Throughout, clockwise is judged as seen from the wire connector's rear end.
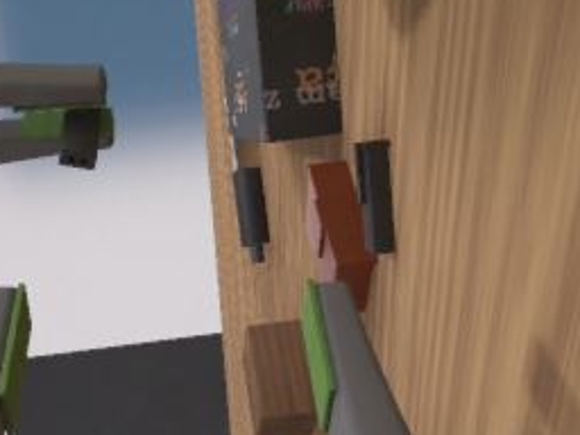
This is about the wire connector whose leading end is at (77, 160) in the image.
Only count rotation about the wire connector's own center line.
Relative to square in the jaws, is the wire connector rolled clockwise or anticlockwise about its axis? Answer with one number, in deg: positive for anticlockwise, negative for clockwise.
+19
